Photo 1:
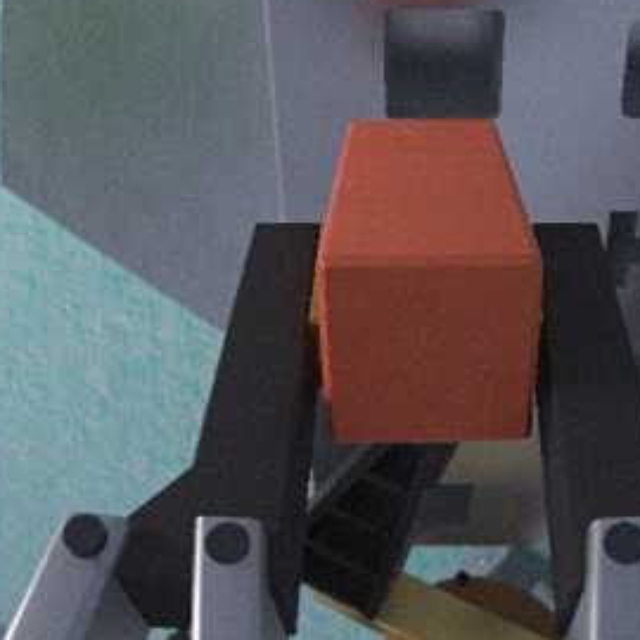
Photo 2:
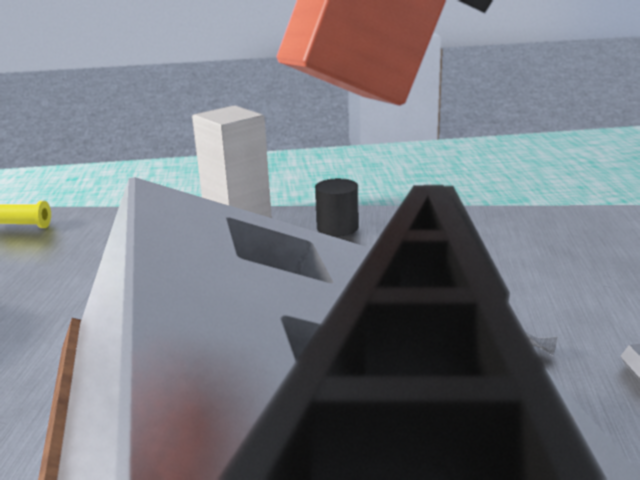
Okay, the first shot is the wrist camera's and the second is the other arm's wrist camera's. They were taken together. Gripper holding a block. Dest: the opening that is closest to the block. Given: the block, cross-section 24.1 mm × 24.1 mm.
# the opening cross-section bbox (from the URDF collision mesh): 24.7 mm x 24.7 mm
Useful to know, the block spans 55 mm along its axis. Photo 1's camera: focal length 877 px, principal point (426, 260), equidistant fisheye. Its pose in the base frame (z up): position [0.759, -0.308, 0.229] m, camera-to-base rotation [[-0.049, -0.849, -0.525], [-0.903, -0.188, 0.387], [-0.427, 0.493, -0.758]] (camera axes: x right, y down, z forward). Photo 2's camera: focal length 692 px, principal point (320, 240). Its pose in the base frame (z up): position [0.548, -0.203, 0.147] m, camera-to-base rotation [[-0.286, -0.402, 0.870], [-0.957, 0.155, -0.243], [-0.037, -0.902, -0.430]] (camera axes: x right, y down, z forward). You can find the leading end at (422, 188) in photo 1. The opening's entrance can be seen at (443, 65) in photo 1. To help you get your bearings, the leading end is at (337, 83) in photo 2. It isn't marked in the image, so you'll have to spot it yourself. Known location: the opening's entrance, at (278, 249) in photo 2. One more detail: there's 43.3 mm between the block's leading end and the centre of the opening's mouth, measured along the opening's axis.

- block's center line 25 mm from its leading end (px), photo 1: (425, 247)
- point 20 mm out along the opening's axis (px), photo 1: (445, 102)
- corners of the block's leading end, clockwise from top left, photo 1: (354, 124), (490, 123), (487, 248), (358, 249)
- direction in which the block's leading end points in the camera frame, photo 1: [-0.02, -0.41, 0.91]
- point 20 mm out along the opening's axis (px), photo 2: (308, 176)
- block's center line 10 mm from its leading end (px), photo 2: (353, 39)
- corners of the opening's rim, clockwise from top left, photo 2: (225, 216), (312, 241), (334, 284), (237, 257)
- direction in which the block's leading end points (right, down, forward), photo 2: [-0.36, 0.92, 0.16]
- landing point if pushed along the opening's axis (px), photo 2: (266, 254)
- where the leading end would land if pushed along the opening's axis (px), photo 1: (423, 91)

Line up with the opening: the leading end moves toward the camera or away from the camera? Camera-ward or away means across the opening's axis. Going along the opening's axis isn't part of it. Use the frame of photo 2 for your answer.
away

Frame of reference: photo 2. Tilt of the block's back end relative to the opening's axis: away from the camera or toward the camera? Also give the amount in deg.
9 deg away

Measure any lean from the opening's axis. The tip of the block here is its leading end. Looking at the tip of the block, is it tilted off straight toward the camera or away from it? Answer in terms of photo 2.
Toward

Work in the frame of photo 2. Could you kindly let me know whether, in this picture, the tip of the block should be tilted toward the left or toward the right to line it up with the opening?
The tip should be tilted toward the left.

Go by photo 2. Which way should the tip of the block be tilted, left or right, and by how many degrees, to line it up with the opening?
Left, 2 degrees

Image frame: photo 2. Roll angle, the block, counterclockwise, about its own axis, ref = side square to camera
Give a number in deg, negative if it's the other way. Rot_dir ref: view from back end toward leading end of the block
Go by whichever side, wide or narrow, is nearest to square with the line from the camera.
18

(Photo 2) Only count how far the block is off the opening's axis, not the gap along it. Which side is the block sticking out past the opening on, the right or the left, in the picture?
left

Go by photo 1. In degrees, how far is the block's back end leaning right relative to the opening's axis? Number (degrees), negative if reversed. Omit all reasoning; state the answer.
1

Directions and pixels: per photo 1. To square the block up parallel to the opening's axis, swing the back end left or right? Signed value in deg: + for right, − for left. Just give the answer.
-1
